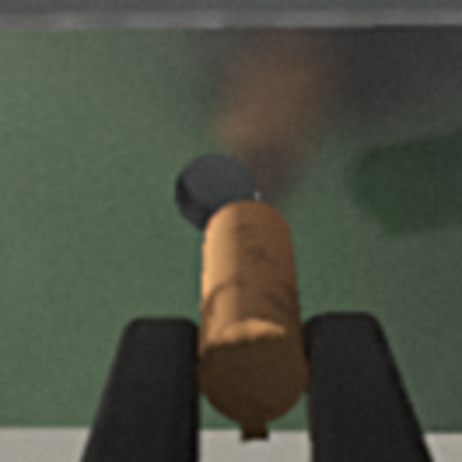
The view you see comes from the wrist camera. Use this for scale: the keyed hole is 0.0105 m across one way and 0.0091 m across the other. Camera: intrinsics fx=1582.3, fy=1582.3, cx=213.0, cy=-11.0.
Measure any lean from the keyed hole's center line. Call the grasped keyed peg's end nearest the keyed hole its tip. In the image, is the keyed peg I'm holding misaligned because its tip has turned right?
No

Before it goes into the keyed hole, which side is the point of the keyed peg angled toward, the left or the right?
It's angled toward the left.

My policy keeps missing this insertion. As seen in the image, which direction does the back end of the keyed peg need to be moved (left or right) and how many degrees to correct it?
Left, 3 degrees

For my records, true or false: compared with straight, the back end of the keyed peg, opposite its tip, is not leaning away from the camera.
True

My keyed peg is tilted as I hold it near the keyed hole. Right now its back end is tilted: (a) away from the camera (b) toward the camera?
b

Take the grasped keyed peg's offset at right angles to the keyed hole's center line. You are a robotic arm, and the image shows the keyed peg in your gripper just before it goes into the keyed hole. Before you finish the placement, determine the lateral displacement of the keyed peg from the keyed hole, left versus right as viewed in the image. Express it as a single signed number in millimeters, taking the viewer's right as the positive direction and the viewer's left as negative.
+4.4 mm
